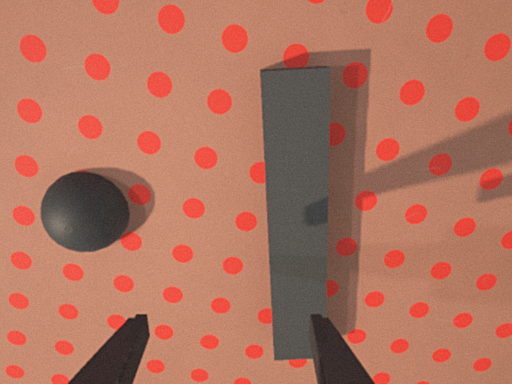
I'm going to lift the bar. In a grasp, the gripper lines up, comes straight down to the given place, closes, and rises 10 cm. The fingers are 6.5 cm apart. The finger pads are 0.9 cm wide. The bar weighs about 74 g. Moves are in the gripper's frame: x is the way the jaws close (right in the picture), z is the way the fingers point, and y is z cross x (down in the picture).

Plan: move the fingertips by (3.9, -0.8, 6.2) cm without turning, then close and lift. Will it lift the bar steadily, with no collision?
Yes.

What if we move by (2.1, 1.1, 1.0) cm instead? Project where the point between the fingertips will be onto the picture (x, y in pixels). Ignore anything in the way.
(278, 329)

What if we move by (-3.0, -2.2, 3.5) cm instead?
(169, 235)

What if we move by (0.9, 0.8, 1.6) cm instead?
(251, 314)

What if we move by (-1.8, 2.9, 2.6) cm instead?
(197, 334)
